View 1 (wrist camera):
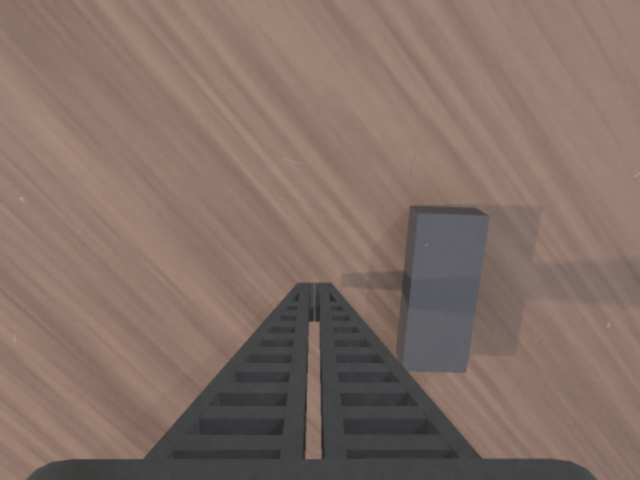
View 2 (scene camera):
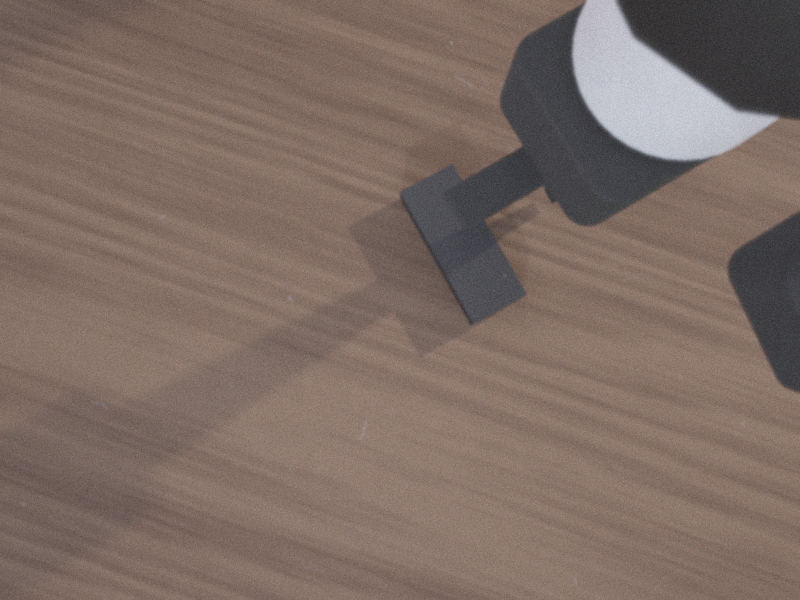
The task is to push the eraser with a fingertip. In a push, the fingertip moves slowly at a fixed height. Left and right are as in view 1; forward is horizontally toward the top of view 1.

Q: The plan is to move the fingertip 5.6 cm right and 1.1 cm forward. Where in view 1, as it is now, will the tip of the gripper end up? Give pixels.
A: (473, 259)

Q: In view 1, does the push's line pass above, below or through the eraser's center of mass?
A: Above it

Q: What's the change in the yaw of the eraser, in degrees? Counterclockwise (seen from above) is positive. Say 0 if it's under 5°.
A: -44
